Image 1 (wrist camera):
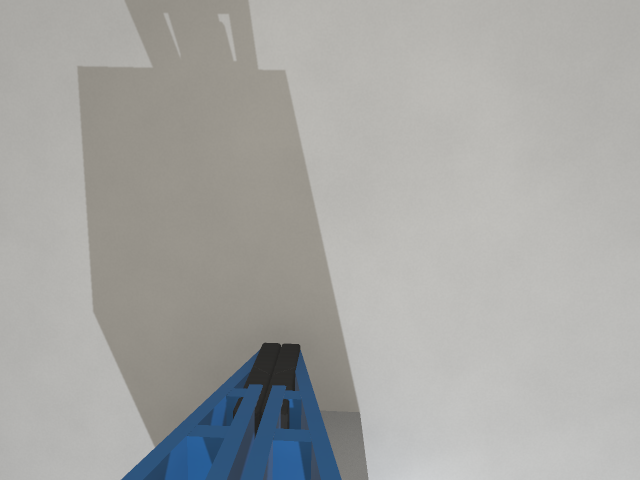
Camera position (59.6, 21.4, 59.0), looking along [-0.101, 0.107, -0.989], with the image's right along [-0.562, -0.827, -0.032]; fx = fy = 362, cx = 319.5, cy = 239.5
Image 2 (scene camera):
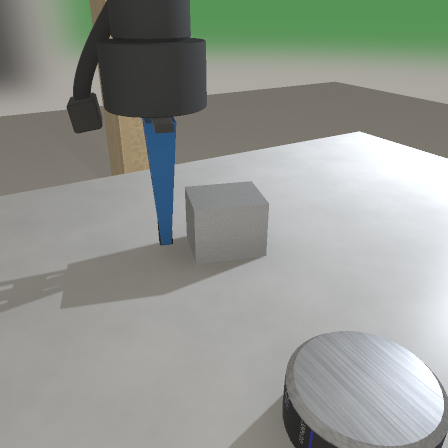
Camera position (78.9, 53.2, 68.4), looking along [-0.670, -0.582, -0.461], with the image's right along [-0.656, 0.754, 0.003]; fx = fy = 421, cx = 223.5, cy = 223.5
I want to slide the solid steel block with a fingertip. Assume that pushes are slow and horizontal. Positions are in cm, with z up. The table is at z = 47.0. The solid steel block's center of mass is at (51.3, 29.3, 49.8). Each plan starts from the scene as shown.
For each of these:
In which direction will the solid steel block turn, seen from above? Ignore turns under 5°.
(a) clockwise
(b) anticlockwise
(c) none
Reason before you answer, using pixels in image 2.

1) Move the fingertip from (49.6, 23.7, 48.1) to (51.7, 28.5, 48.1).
Center of mass: (225, 220)
Path: (196, 213) to (216, 234)
Looking along the push, its line passes 0.7 cm right of the center of mass.
Pushing on the right turns it counterclockwise.
Answer: b

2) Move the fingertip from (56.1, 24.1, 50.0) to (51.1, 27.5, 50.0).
Center of mass: (225, 220)
Path: (151, 219) to (212, 212)
Looking along the push, its line passes 1.7 cm left of the center of mass.
Pushing on the left turns it clockwise.
Answer: a

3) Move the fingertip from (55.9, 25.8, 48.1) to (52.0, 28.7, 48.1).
Center of mass: (225, 220)
Path: (165, 241) to (214, 236)
Looking along the push, its line passes 0.1 cm left of the center of mass.
That leaves almost no lever to turn it.
Answer: c

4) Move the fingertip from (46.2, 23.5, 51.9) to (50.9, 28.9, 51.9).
Center of mass: (225, 220)
Path: (215, 172) to (223, 198)
The line of the push goes through the center of mass.
That leaves almost no lever to turn it.
Answer: c

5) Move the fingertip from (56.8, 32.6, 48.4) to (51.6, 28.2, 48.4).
Center of mass: (225, 220)
Path: (211, 268) to (214, 230)
Looking along the push, its line passes 1.1 cm left of the center of mass.
Pushing on the left turns it clockwise.
Answer: a

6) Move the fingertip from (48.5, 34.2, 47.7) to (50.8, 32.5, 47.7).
Center of mass: (225, 220)
Path: (281, 245) to (252, 248)
Looking along the push, its line passes 2.3 cm left of the center of mass.
Pushing on the left turns it clockwise.
Answer: a
